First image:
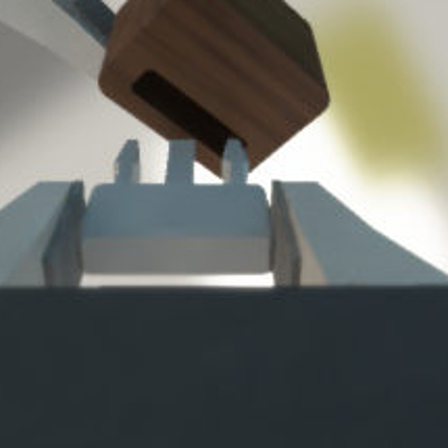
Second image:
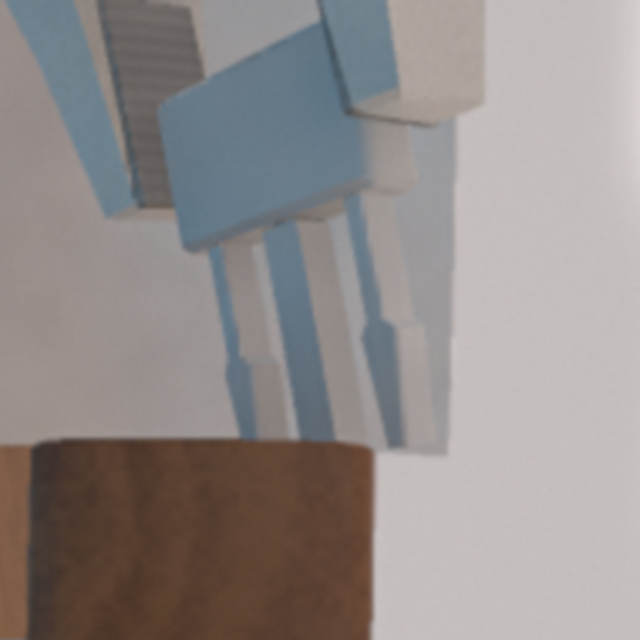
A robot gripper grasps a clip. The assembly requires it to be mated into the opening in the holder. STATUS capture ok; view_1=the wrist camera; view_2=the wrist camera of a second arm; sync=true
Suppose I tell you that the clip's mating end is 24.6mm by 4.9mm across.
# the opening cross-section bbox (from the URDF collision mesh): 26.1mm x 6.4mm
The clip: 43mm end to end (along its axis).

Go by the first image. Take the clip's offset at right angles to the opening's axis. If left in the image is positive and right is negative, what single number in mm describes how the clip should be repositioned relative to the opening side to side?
-1.1 mm
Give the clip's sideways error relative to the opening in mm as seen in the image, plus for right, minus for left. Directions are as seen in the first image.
-1.1 mm
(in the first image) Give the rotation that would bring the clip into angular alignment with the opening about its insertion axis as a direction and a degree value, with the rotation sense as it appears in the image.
clockwise 42 deg
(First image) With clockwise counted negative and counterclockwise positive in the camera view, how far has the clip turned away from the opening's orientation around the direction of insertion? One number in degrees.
+42°
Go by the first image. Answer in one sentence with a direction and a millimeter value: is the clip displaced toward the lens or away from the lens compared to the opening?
It is displaced 6.3 mm away from the lens.
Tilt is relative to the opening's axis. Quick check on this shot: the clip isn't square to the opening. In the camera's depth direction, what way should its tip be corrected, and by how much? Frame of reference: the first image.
Toward the camera, 15°
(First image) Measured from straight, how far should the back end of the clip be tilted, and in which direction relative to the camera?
15°, away from the camera
